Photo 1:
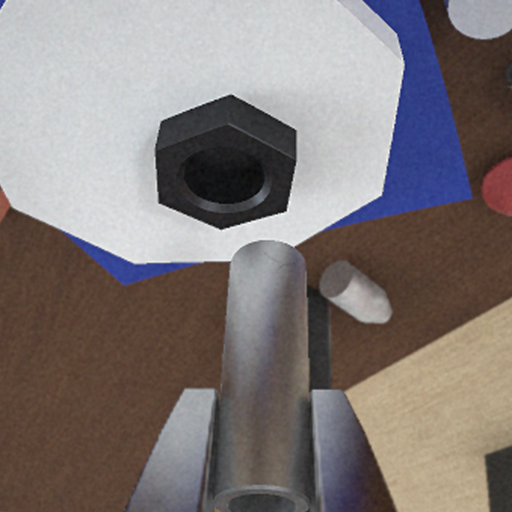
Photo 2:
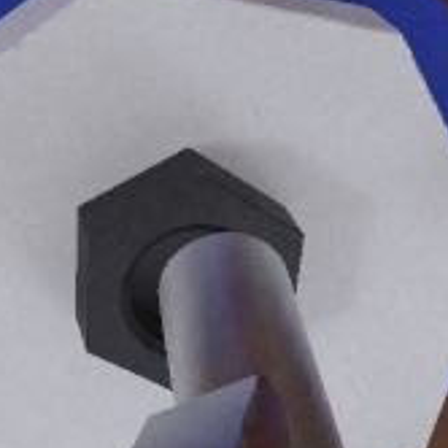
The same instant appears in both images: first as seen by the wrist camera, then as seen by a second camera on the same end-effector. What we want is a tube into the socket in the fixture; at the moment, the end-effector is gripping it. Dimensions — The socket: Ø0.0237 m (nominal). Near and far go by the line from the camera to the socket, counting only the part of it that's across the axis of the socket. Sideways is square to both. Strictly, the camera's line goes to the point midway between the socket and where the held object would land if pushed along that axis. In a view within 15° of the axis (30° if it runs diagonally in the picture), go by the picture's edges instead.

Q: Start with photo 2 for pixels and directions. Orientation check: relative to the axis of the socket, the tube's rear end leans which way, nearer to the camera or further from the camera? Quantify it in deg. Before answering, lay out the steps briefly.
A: Tip at [224, 291]
10 mm back along its center line: [233, 327]
If it were straight, that would be at [241, 323]
The difference has a component of 1.0 px further from the camera
At about 5.65 px/mm, that's 1.0 / 5.65 = 0.2 mm
Its rear end leans asin(0.2 / 10) = 1° that way, so its tip points nearer to the camera
Answer: 1 degree further

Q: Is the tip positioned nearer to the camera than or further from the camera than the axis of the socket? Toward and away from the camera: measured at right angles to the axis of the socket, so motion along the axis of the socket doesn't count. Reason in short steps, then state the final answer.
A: Photo 2: tip at [224, 291], socket at [195, 294]
Photo 1: tip at [268, 267], socket at [223, 182]
Let g be the gap along the axis, d the offset away from photo 2's camera, and s the offset to the right in photo 2
s ≈ 4.6 mm
In photo 2 it looks 1.5 mm out along the axis: 0.52 g + 0.86 d - 0.02 s = 1.5
In photo 1 it looks 22.1 mm out along the axis: 0.72 g - 0.01 d + 0.7 s = 22.1
Solving: g = 26.0 mm, d = -13.9 mm
Answer: nearer

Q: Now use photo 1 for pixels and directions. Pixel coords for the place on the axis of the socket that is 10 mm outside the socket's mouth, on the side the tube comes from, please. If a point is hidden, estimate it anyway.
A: [221, 207]

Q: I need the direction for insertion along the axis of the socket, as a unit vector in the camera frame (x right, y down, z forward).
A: [0.02, -0.92, 0.39]

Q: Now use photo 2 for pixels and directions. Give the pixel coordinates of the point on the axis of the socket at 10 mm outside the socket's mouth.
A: [208, 321]

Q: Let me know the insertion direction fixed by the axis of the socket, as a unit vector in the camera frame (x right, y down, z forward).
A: [-0.29, -0.60, 0.74]

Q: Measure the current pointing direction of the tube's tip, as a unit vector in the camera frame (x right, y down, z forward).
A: [-0.17, -0.67, 0.72]

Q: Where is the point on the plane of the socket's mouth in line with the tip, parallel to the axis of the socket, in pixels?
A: [187, 220]

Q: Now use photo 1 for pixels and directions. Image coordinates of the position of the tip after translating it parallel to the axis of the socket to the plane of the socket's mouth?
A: [270, 197]
